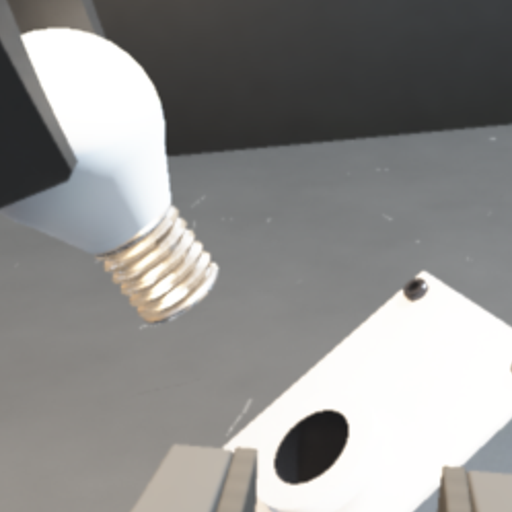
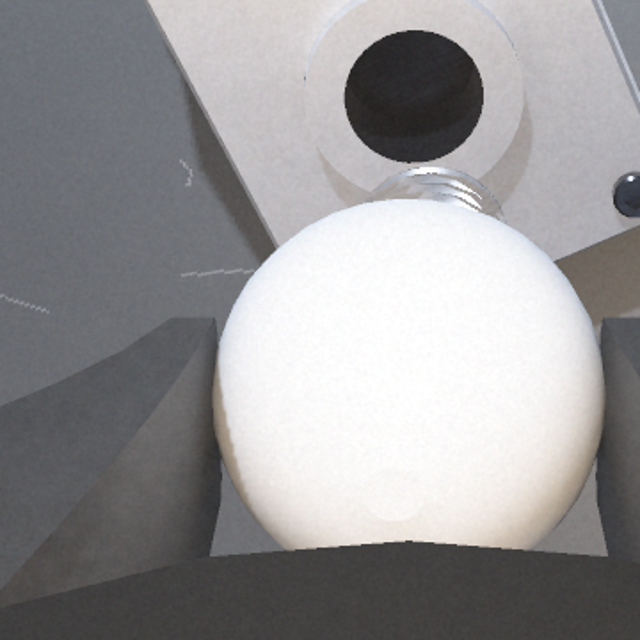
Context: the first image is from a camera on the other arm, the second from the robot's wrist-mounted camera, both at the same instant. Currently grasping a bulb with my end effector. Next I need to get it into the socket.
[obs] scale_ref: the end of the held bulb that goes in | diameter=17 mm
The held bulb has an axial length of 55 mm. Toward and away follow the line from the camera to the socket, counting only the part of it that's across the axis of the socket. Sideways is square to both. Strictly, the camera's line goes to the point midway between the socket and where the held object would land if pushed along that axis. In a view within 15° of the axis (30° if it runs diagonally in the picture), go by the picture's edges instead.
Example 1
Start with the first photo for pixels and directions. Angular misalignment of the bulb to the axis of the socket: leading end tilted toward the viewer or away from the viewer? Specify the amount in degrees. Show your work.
Leading end at (182,295)
30 mm back along its center line: (88,166)
If it were straight, that would be at (81,176)
The difference has a component of 4.5 px away from the viewer
At about 1.59 px/mm, that's 4.5 / 1.59 = 2.8 mm
Its tail end leans asin(2.8 / 30) = 5° that way, so its leading end points toward the viewer
Answer: toward, 5°

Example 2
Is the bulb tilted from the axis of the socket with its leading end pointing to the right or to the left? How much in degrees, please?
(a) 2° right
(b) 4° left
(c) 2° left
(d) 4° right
b
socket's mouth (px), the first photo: (311,445)
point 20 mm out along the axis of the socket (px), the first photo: (258,383)
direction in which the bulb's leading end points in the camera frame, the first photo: [0.51, 0.80, 0.31]
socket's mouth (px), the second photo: (414,97)
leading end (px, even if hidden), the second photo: (433,235)
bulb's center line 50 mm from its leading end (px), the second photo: (398,463)
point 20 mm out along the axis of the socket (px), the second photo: (421,149)
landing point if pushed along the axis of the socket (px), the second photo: (414,100)
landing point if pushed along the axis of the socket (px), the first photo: (309,446)

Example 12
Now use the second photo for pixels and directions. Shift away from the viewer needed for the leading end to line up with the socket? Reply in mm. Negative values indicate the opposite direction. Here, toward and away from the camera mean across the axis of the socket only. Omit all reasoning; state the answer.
-0.4
